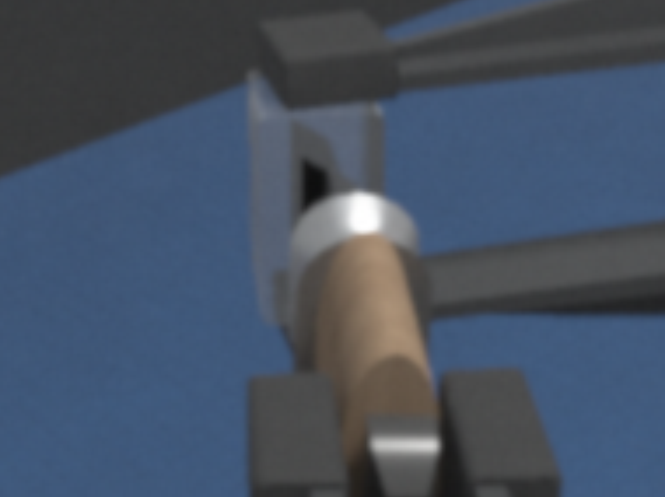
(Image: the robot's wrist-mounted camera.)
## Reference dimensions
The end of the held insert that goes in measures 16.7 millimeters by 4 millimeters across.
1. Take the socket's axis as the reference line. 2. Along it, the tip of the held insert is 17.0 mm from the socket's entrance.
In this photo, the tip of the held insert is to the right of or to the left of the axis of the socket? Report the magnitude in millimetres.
2.3 mm right
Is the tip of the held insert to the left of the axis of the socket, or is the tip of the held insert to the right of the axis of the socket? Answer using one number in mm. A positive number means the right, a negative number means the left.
+2.3
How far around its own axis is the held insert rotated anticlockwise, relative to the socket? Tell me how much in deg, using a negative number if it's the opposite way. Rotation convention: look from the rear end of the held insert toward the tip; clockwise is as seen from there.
-2
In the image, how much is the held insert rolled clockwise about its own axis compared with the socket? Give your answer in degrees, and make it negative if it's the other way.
+2
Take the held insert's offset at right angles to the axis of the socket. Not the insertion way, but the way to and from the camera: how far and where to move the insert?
6.9 mm farther from the camera
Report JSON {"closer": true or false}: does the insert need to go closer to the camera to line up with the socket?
{"closer": false}
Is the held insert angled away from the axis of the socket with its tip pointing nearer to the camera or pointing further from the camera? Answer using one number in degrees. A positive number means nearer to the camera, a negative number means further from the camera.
+3
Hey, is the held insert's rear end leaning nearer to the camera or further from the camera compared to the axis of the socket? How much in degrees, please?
3° further
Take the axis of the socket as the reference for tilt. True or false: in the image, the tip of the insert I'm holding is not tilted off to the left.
True
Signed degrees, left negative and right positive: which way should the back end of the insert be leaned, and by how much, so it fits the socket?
+3°
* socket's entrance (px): (322, 221)
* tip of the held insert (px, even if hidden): (340, 221)
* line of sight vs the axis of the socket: 24°
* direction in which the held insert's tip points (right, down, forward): [-0.01, -0.29, 0.96]
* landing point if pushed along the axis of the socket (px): (324, 173)
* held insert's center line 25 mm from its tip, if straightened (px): (368, 308)
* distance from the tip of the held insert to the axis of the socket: 7.3 mm
